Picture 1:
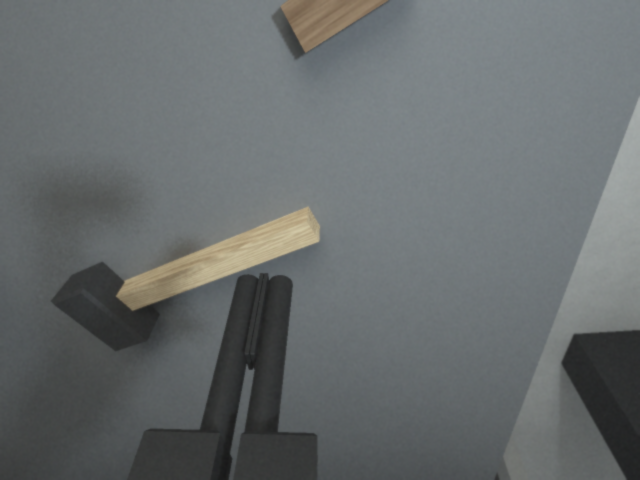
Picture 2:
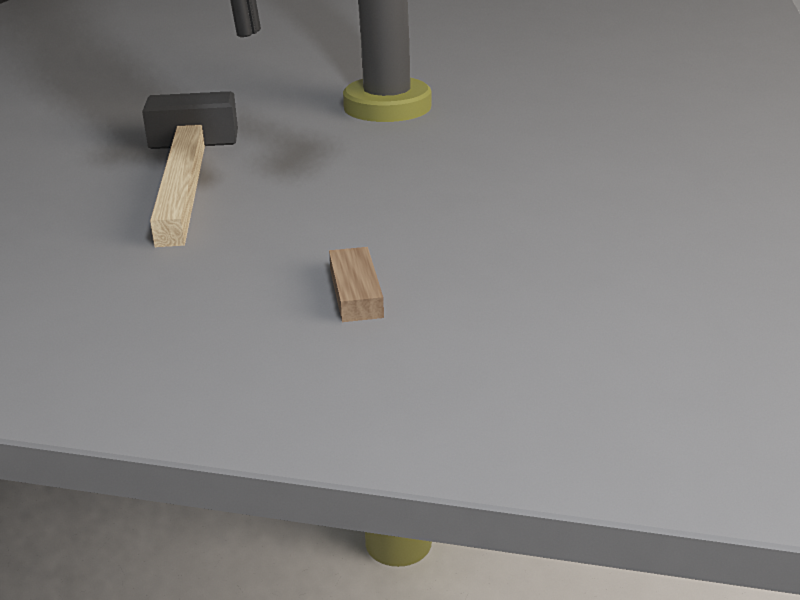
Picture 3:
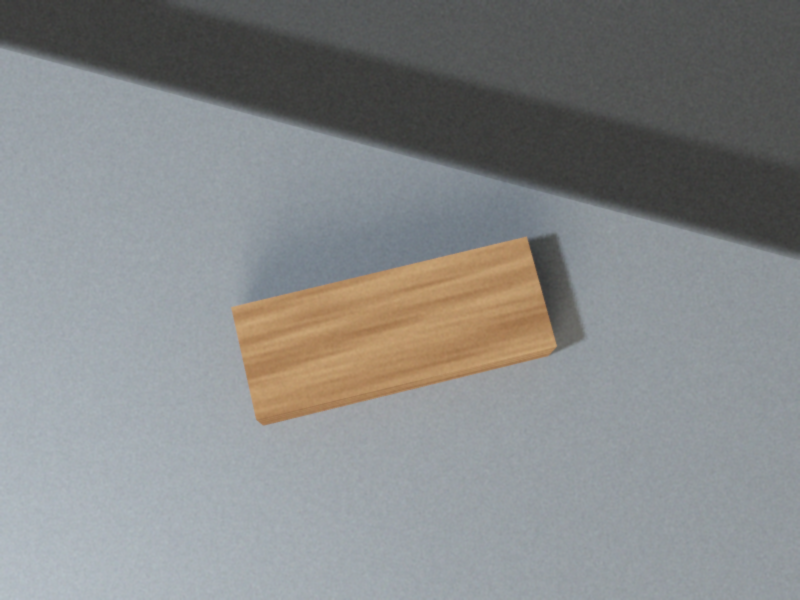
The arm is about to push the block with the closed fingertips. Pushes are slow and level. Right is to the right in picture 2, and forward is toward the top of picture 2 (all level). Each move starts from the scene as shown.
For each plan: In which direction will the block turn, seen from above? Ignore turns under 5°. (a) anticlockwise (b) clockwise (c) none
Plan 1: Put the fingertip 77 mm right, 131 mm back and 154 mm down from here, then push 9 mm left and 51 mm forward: c
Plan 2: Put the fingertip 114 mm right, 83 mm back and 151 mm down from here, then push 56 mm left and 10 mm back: b
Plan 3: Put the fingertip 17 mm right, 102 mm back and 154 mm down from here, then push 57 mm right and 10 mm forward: a
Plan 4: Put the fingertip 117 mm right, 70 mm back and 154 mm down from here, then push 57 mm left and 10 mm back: b
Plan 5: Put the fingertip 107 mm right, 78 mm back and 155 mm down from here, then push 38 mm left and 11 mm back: b
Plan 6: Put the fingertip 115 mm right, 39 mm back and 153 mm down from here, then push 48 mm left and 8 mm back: a
